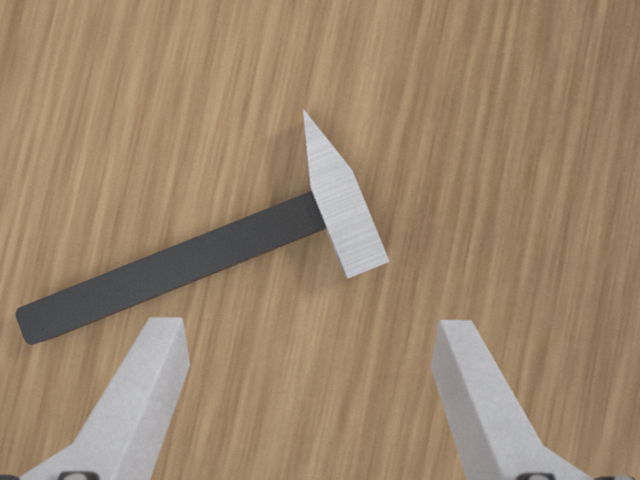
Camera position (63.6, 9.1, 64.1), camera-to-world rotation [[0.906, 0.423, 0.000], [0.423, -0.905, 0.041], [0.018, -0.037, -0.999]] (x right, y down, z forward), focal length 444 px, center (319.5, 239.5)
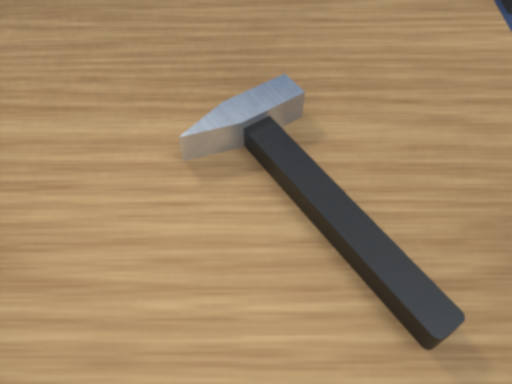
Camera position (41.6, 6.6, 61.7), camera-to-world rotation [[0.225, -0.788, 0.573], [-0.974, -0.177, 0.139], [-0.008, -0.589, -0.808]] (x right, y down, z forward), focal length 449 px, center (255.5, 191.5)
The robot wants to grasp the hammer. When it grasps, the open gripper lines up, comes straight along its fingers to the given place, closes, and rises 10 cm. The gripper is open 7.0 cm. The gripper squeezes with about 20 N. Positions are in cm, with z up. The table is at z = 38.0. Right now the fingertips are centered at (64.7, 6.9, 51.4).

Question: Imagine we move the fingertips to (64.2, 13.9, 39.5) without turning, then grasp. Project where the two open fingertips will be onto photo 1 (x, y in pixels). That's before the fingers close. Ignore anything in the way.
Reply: (294, 182) and (419, 184)

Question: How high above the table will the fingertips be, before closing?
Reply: 1.5 cm

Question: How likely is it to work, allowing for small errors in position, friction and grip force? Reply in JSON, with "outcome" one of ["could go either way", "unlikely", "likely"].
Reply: {"outcome": "could go either way"}

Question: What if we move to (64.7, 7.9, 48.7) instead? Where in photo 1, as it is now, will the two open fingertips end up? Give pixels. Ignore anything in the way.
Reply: (221, 300) and (424, 302)

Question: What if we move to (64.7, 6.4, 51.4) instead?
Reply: (179, 357) and (427, 359)
